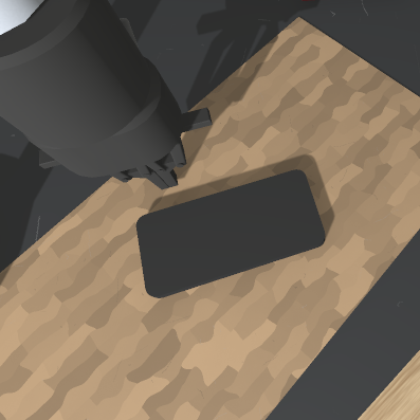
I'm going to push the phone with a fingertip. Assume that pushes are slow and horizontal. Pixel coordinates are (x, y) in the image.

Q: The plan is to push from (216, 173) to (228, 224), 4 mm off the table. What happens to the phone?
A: It slides along with almost no turn.
